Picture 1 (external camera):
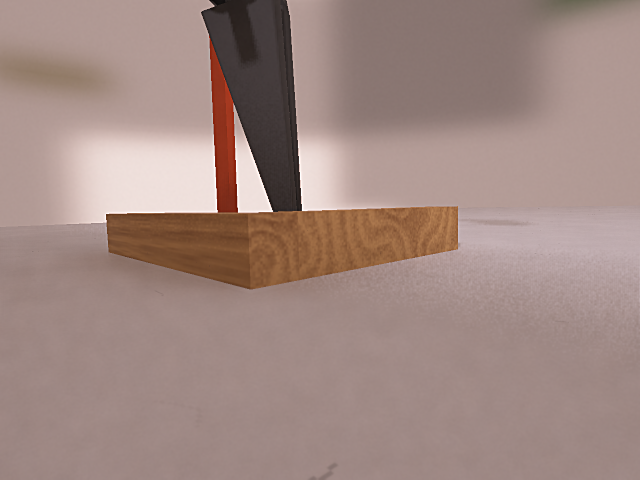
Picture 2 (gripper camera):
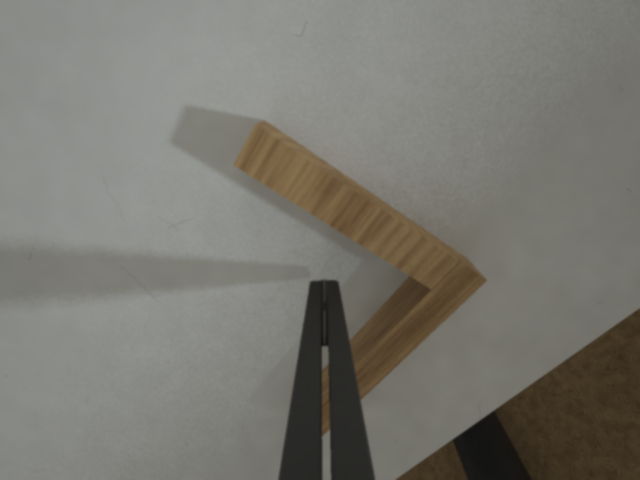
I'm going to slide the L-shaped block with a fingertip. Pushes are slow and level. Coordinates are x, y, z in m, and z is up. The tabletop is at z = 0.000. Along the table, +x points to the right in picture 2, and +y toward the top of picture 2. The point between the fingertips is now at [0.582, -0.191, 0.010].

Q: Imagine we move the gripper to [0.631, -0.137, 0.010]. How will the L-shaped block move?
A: It slides, and turns clockwise by about 10° (seen from above).

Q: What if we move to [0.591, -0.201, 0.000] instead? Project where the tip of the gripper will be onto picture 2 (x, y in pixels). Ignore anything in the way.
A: [339, 289]

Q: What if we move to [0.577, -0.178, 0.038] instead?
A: [315, 293]

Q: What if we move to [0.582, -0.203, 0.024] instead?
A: [324, 317]
